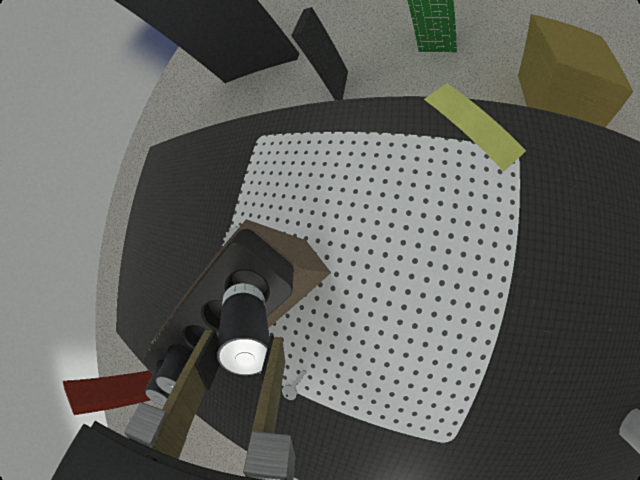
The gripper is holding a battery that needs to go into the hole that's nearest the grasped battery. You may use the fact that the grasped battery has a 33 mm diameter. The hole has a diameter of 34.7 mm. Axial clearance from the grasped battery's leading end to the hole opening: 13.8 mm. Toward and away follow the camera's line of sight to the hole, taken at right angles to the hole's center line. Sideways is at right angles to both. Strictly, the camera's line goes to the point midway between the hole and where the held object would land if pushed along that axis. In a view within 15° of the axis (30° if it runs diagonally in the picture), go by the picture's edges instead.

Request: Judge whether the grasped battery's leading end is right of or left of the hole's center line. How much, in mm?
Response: right, 0.7 mm
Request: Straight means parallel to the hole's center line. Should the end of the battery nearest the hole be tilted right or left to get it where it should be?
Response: right
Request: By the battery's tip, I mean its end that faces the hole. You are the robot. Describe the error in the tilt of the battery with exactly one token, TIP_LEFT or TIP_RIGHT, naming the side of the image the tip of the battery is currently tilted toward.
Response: TIP_LEFT
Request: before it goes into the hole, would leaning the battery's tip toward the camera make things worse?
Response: no
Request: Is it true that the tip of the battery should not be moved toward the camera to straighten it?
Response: No
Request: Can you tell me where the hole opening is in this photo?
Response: (246, 290)
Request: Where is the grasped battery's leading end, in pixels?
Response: (243, 301)
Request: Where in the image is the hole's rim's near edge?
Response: (252, 273)
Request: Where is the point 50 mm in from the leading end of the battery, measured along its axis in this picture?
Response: (244, 345)
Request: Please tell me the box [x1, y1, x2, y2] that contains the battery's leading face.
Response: [223, 283, 264, 318]
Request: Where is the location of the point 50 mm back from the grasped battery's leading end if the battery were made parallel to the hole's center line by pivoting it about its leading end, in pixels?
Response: (229, 346)
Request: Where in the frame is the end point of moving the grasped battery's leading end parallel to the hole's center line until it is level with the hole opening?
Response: (247, 292)
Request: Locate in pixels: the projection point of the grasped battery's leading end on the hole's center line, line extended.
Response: (243, 299)
